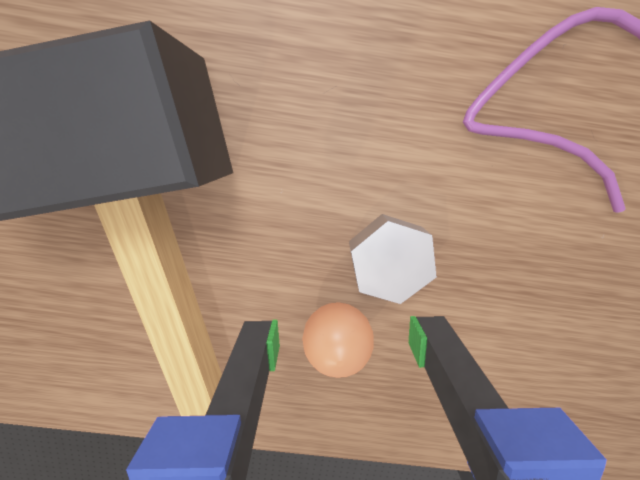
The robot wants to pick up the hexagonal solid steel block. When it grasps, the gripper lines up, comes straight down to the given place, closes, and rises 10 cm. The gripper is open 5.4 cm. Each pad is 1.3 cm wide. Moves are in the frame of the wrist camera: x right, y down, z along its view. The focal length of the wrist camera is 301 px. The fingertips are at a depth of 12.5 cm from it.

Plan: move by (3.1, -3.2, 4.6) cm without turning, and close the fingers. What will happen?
It's held firmly, and lifts cleanly.

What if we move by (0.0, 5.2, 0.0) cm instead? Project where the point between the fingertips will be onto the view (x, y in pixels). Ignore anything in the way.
(343, 456)

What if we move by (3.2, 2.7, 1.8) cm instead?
(408, 376)

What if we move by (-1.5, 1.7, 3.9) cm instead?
(310, 341)
